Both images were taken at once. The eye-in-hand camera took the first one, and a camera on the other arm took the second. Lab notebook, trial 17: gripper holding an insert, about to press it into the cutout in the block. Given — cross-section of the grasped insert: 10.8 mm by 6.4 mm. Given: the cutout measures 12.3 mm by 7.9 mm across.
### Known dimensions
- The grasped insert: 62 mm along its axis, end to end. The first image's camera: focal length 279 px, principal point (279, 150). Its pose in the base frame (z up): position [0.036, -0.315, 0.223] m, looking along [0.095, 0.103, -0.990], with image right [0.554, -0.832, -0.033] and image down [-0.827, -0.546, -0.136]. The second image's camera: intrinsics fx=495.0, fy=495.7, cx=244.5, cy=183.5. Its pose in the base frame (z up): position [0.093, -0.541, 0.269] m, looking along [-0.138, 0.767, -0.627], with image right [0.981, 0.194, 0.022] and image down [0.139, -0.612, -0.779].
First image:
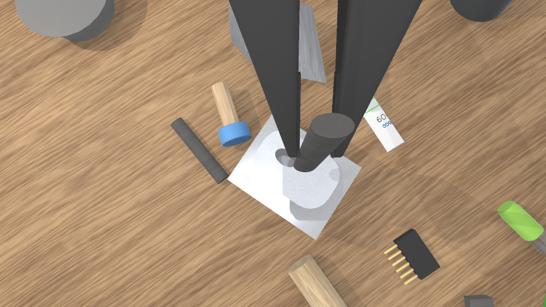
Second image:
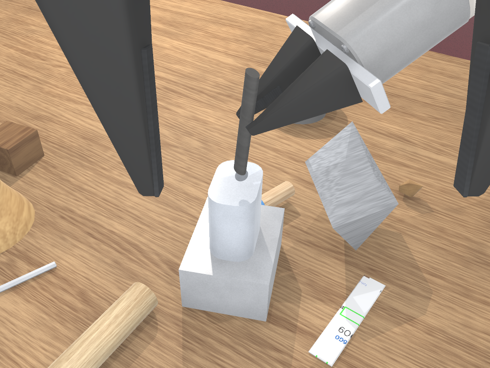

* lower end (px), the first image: (304, 165)
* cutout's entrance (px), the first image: (286, 157)
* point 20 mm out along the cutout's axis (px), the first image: (285, 152)
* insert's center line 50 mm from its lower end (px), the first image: (323, 138)
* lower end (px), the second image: (239, 169)
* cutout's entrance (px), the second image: (241, 175)
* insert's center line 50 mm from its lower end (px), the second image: (249, 94)
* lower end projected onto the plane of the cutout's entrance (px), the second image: (239, 185)
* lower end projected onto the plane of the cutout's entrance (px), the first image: (303, 167)
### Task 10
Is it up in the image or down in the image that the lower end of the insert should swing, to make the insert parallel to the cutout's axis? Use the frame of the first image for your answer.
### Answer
up
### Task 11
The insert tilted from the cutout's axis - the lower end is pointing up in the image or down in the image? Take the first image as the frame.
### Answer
down
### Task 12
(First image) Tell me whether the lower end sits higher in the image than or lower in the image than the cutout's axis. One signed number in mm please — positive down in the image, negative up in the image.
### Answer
+5
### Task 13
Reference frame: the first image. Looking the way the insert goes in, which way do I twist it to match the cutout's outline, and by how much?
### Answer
Clockwise, 33°
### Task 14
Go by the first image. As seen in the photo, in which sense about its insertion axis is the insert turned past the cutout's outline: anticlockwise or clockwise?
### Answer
anticlockwise
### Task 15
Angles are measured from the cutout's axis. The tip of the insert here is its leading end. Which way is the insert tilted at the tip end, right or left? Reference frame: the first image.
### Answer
Left
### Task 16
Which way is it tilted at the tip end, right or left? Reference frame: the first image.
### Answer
left
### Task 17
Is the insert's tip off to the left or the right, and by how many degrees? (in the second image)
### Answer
The left, 5°
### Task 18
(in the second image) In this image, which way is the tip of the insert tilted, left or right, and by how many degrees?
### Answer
Left, 5 degrees
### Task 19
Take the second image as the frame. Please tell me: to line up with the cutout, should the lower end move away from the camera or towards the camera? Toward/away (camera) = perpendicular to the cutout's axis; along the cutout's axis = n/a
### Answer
away
